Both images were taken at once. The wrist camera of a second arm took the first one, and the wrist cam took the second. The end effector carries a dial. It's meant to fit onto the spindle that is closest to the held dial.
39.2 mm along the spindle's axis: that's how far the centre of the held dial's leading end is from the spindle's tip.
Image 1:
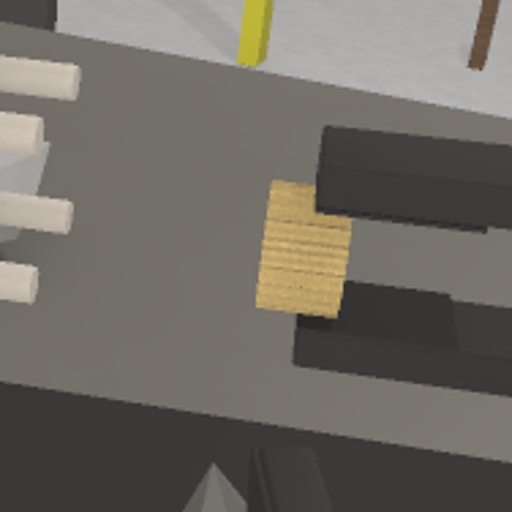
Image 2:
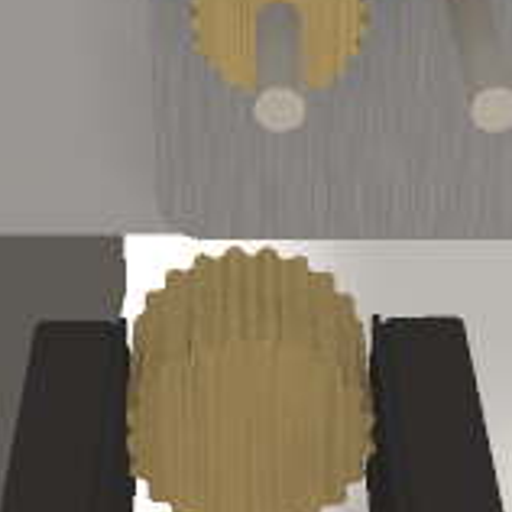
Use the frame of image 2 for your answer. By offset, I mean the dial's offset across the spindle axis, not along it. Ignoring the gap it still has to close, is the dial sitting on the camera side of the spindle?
No
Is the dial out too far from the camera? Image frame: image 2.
Yes
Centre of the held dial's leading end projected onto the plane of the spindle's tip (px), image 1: (77, 217)
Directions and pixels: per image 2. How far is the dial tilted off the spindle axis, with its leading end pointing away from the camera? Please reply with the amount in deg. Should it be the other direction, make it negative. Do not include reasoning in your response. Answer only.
0
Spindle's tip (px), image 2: (279, 109)
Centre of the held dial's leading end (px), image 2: (247, 343)
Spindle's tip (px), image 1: (69, 217)
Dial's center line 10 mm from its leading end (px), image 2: (248, 401)
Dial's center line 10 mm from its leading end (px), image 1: (313, 250)
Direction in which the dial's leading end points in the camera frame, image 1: [-0.98, -0.13, 0.16]
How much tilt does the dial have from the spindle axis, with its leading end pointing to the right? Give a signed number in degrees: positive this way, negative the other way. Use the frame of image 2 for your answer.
-1
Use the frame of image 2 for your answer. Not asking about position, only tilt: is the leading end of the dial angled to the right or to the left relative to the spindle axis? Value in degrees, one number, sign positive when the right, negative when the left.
-1
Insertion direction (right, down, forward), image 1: [-0.98, -0.14, 0.15]
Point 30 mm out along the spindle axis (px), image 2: (280, 237)
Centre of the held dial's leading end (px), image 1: (263, 243)
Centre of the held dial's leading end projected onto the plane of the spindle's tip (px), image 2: (252, 162)
